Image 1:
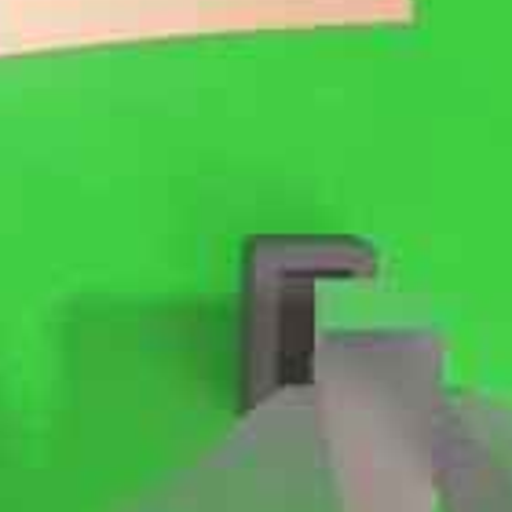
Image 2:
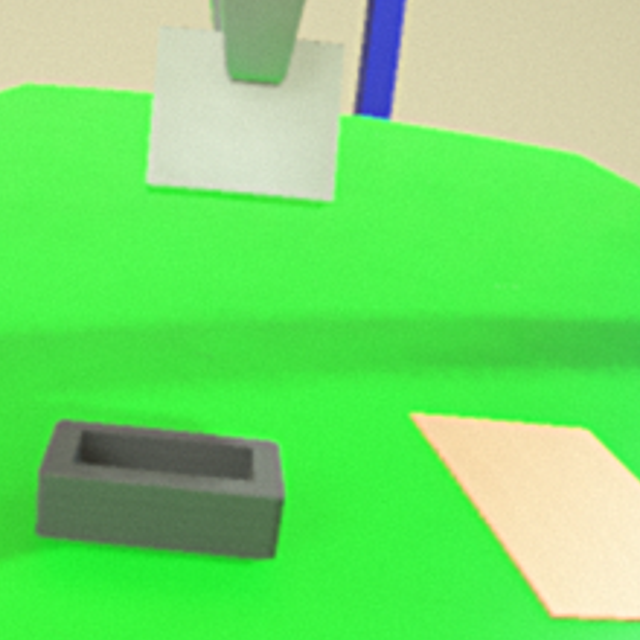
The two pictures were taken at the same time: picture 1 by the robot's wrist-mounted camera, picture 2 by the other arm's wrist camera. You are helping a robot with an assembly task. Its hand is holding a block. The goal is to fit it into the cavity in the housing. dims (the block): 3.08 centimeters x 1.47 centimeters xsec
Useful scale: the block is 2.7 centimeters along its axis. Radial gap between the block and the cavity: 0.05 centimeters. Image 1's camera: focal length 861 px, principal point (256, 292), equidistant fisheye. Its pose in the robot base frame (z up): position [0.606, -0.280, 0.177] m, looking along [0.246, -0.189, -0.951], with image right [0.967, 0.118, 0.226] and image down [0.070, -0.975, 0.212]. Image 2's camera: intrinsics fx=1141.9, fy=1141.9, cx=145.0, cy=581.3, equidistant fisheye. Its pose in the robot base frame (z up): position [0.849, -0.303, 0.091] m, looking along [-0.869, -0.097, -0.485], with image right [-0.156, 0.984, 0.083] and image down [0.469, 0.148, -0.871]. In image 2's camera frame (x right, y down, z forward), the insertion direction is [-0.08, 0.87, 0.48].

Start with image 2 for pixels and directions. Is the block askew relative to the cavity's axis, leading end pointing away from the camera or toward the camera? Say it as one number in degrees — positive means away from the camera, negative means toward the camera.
-15

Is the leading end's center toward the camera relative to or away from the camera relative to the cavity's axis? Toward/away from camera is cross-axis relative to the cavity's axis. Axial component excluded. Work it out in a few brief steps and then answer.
Image 2: leading end at (237, 196), cavity at (165, 454)
Image 1: leading end at (361, 378), cavity at (313, 344)
Let g be the gap along the axis, d the offset away from image 2's camera, and s the offset to the right in image 2
s ≈ 7.7 mm
In image 2 it looks 45.4 mm out along the axis: 0.92 g + 0.38 d - 0.01 s = 45.4
In image 1 it looks 8.8 mm out along the axis: 0.39 g - 0.68 d - 0.62 s = 8.8
Solving: g = 46.6 mm, d = 6.8 mm
Answer: away

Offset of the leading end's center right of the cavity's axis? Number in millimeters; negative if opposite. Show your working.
Leading end at (237, 196), cavity at (165, 454)
Gap along the axis ≈ 46.4 mm
Pushed straight in, it lands at (209, 445)
Its miss has a component of 42.8 px right
Scale that way ≈ 5.52 px/mm
Offset = 42.8 / 5.52 = 7.8 mm
Answer: 7.8
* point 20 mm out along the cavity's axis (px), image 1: (344, 373)
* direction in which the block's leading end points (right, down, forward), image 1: [0.04, -0.23, 0.97]
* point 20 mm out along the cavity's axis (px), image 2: (175, 348)
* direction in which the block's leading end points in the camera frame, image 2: [-0.08, 0.97, 0.24]
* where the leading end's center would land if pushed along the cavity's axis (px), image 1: (283, 308)
